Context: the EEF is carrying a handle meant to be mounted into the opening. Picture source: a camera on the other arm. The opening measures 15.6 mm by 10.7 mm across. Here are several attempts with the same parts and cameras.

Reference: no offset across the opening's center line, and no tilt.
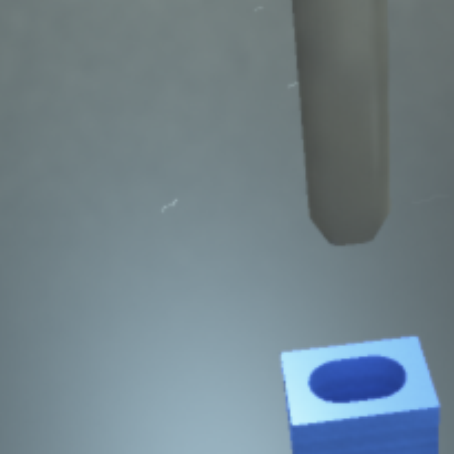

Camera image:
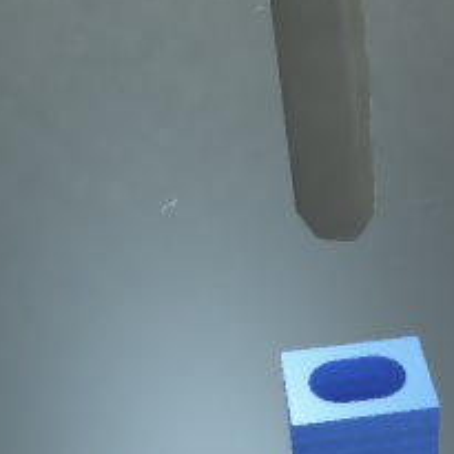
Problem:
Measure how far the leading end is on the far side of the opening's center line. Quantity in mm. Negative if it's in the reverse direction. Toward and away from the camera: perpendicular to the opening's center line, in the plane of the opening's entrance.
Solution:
0.4

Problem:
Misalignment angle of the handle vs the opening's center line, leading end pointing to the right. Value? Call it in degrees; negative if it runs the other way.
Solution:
1

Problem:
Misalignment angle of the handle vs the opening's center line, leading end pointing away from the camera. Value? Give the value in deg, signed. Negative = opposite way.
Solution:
2

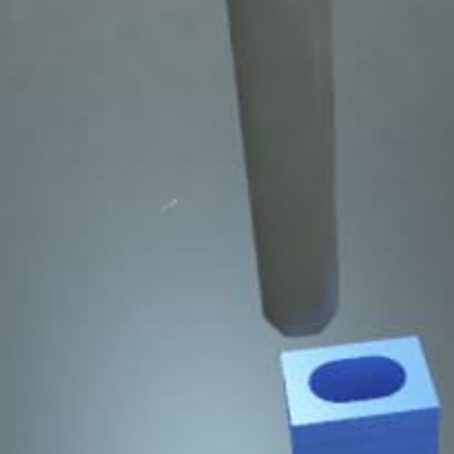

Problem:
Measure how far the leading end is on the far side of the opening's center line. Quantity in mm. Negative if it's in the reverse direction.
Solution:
-1.4

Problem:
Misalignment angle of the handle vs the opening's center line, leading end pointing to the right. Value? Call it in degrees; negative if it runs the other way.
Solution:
-1

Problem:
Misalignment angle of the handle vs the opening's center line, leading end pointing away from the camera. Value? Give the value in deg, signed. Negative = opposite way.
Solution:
10

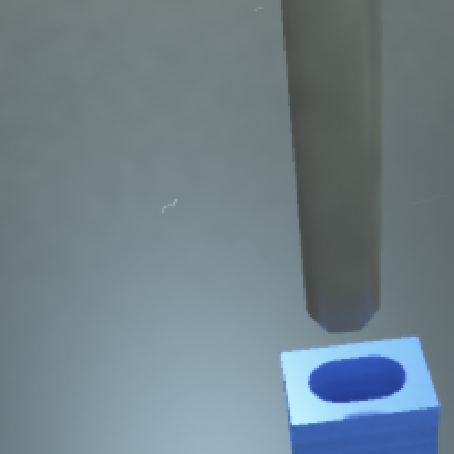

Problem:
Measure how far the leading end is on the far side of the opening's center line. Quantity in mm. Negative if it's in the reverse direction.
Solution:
0.4

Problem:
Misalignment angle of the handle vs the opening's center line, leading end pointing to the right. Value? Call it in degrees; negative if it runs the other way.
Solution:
-1

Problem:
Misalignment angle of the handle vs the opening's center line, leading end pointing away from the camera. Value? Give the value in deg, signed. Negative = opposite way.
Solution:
8
